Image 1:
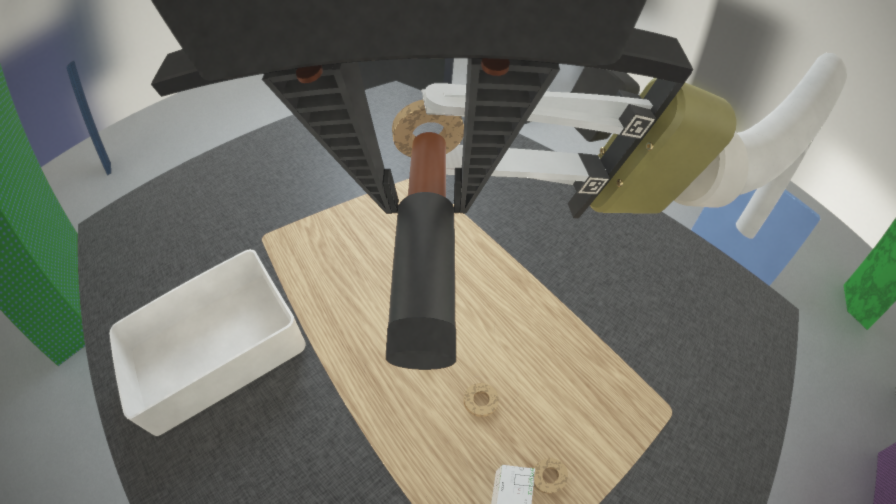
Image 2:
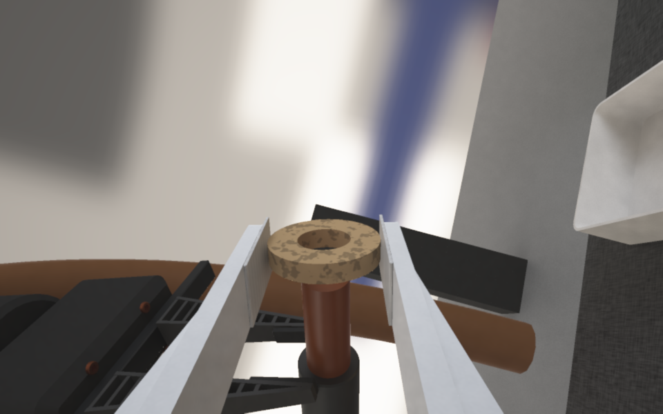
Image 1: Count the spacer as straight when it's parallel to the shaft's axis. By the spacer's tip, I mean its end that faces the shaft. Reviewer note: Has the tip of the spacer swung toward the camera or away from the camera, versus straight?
The tip has swung 2° away from the camera.
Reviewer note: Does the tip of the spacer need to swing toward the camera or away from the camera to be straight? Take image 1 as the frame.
The tip needs to swing 2° toward the camera.
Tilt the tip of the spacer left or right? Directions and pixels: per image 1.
Left
